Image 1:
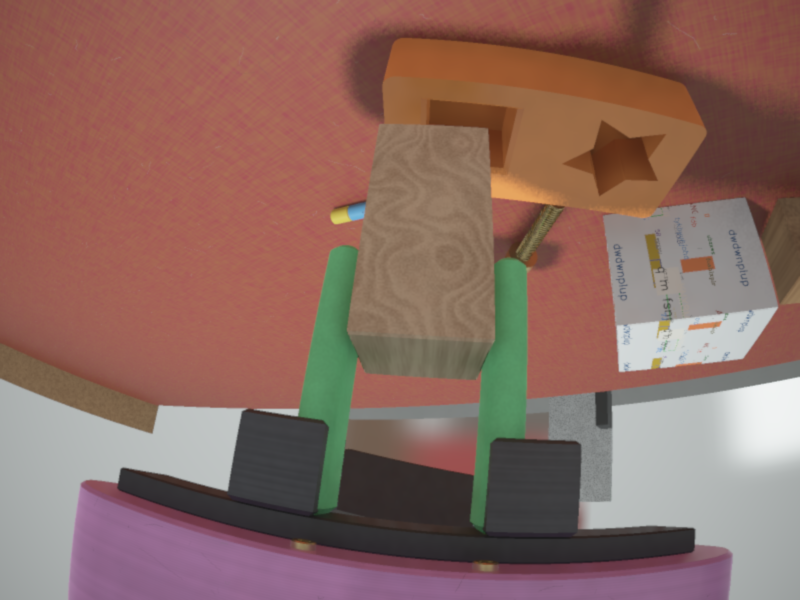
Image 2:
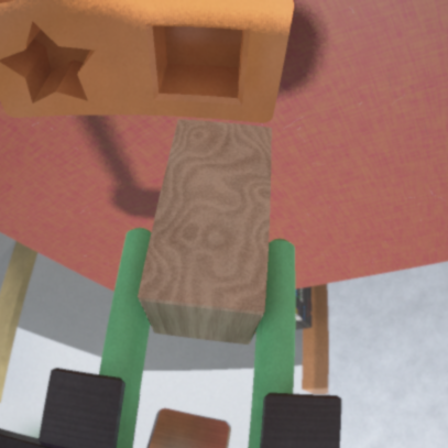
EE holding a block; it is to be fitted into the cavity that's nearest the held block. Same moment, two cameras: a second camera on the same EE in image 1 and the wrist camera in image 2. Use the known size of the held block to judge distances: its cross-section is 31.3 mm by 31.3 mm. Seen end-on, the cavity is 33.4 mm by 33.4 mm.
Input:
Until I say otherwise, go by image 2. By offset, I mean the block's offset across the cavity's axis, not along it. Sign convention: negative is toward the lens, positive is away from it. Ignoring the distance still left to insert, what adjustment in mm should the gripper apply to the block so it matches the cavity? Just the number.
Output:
-17

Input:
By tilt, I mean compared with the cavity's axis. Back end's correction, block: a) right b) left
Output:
a

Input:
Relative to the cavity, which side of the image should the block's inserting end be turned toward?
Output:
Left

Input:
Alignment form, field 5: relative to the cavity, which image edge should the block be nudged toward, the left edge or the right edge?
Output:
Left edge
